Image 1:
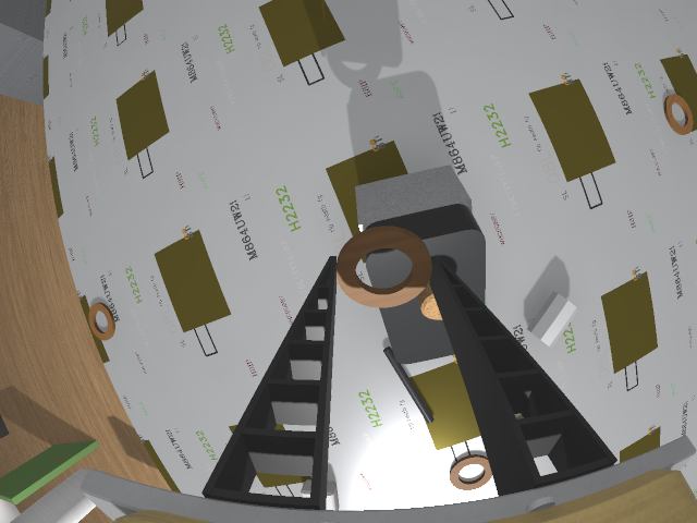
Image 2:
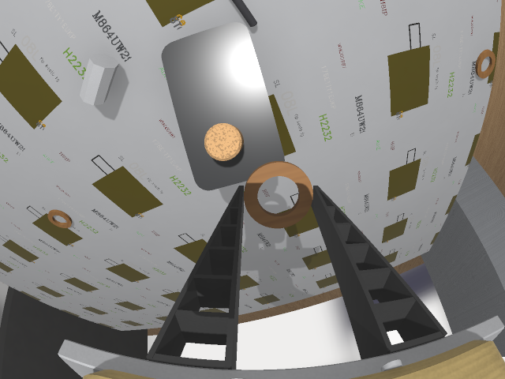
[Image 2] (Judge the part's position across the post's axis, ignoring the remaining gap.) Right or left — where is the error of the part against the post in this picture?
Right

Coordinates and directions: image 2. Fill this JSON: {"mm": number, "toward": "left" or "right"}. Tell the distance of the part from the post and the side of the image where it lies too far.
{"mm": 30.7, "toward": "right"}

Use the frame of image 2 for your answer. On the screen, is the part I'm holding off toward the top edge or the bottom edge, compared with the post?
bottom

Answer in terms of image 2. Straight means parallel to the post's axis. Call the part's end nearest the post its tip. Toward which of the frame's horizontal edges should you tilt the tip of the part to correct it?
Toward the bottom edge

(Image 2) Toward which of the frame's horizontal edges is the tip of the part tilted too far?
Toward the top edge

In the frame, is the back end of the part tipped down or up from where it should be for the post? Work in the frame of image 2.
down

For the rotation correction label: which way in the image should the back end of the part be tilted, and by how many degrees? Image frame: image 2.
Left, 2°

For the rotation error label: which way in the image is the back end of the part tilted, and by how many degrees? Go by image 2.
Right, 2°
